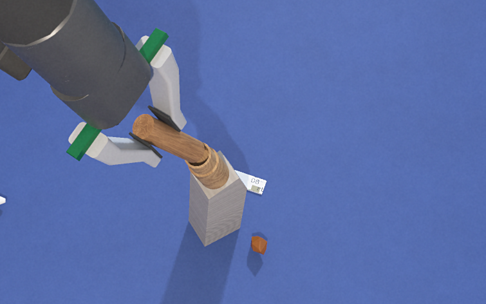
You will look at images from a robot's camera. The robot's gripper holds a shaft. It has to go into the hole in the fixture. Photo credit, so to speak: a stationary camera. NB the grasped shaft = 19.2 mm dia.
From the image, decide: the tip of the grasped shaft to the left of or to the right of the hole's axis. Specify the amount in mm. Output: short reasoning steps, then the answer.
Tip at [194, 151], hole at [197, 154]
Gap along the axis ≈ 6.2 mm
Pushed straight in, it lands at [196, 153]
Its miss has a component of 0.8 px to the left
Scale that way ≈ 1.18 px/mm
Offset = 0.8 / 1.18 = 0.7 mm
=> left, 0.7 mm

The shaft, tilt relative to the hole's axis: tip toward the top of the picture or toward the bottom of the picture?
up

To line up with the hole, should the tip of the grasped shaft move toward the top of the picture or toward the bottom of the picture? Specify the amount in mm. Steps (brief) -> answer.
Tip at [194, 151], hole at [197, 154]
Gap along the axis ≈ 6.2 mm
Pushed straight in, it lands at [196, 153]
Its miss has a component of 1.1 px toward the top of the picture
Scale that way ≈ 1.15 px/mm
Offset = 1.1 / 1.15 = 1.0 mm
=> down, 1.0 mm

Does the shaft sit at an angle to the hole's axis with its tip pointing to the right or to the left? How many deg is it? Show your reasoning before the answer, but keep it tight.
Tip at [194, 151]
50 mm back along its center line: [160, 134]
If it were straight, that would be at [174, 128]
The difference has a component of 15.4 px to the left
At about 1.27 px/mm, that's 15.4 / 1.27 = 12.1 mm
Its back end leans asin(12.1 / 50) = 14° that way, so its tip points to the right
=> right, 14°
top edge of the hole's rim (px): [197, 143]
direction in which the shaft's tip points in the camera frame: [0.52, 0.29, 0.80]
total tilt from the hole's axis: 14°
